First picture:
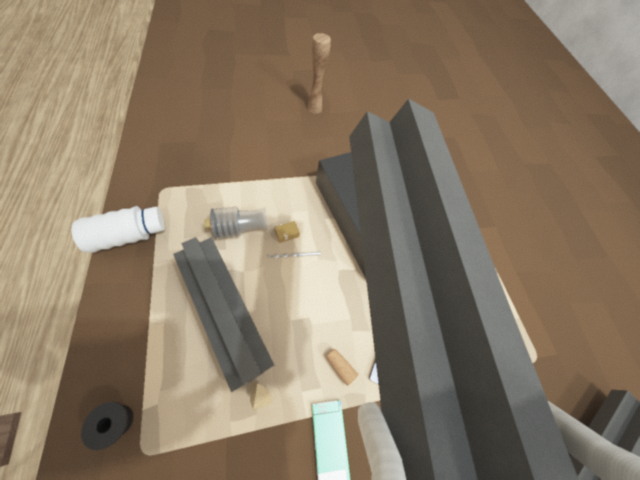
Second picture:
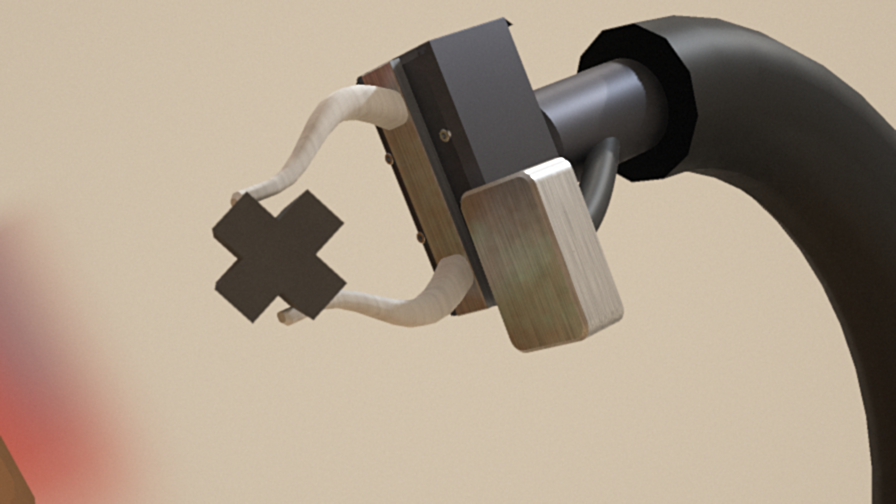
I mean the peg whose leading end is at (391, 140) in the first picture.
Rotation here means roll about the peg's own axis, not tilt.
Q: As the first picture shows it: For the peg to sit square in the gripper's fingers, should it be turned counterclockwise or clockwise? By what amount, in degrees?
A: counterclockwise, 25 degrees
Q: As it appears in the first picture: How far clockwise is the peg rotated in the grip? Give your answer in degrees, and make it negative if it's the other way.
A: +25
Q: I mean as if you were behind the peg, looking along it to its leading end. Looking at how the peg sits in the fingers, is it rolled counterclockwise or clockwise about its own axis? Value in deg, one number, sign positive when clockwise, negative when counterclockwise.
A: +25
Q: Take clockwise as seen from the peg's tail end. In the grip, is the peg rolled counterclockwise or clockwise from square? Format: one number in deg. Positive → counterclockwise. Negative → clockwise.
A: -25
